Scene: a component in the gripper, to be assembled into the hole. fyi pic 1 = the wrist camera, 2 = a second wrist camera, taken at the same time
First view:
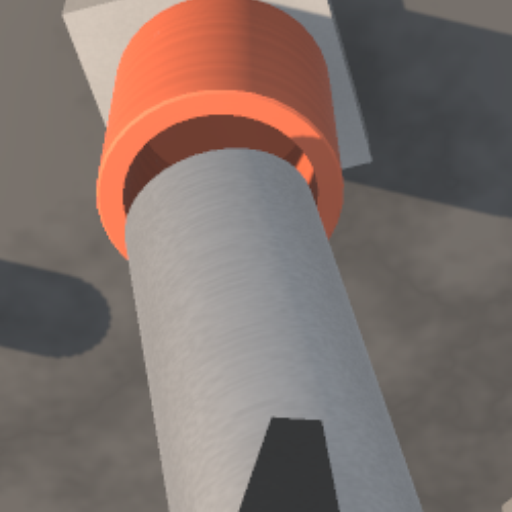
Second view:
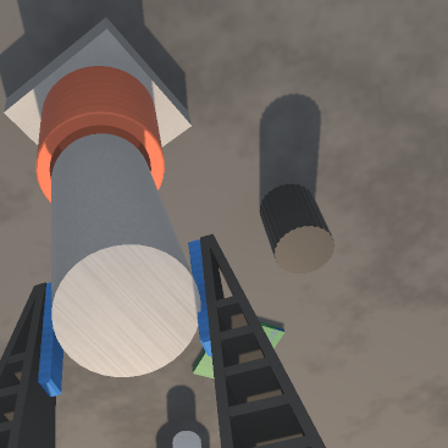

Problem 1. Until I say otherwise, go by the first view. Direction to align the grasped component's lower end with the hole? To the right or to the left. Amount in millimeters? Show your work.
Tip at (220, 221), hole at (221, 197)
Gap along the axis ≈ 5.5 mm
Pushed straight in, it lands at (221, 197)
Its miss has a component of 0.0 px to the left
Scale that way ≈ 7.36 px/mm
Offset = 0.0 / 7.36 = 0.0 mm
Answer: 0.0 mm
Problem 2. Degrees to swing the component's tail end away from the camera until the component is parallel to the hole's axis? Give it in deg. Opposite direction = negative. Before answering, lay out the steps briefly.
Tip at (220, 221)
30 mm back along its center line: (267, 404)
If it were straight, that would be at (217, 383)
The difference has a component of 27.1 px further from the camera
At about 6.79 px/mm, that's 27.1 / 6.79 = 4.0 mm
Its tail end leans asin(4.0 / 30) = 8° that way, so its tip points nearer to the camera
Answer: -8
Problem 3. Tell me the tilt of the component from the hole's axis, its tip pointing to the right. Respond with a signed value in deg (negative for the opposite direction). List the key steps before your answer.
Tip at (220, 221)
30 mm back along its center line: (267, 404)
If it were straight, that would be at (217, 383)
The difference has a component of 51.2 px to the right
At about 8.95 px/mm, that's 51.2 / 8.95 = 5.7 mm
Its tail end leans asin(5.7 / 30) = 11° that way, so its tip points to the left
Answer: -11
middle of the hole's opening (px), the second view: (100, 170)
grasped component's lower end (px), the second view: (100, 181)
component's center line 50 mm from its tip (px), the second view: (117, 265)
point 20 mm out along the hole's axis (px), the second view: (101, 213)
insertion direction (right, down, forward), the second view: [-0.05, -0.56, 0.83]
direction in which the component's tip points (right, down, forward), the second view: [-0.10, -0.35, 0.93]
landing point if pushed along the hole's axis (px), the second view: (100, 170)
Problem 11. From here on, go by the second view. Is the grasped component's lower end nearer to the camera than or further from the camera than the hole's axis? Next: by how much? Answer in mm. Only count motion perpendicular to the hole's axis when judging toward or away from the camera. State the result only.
0.0 mm
